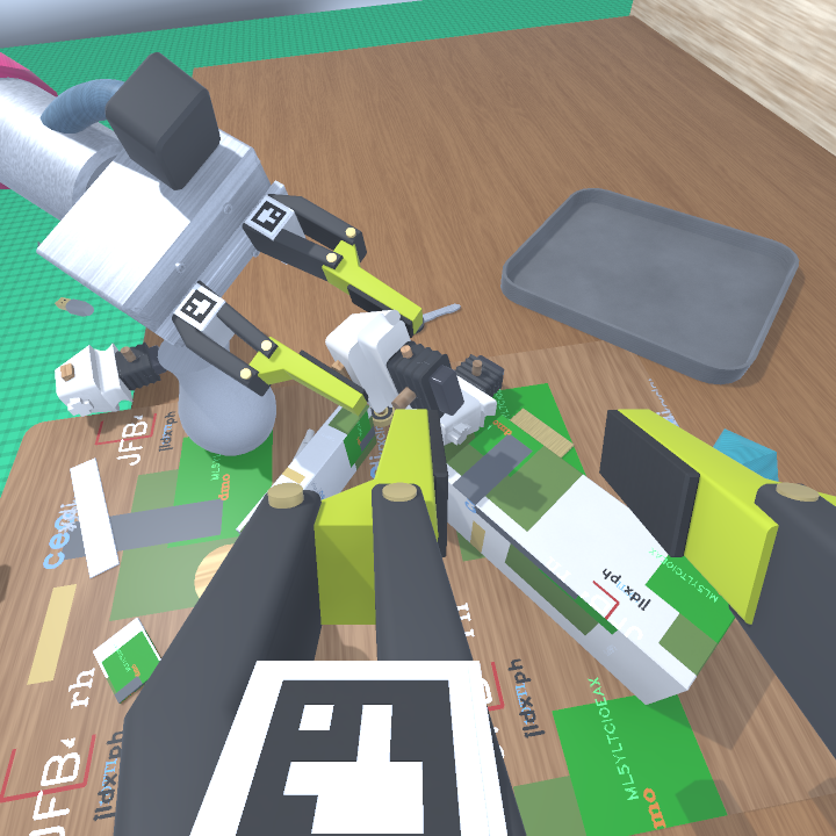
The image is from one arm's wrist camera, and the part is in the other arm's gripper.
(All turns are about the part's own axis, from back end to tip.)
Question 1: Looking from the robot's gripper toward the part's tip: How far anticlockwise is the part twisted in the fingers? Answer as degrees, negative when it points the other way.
14
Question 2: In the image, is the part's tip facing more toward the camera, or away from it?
Toward
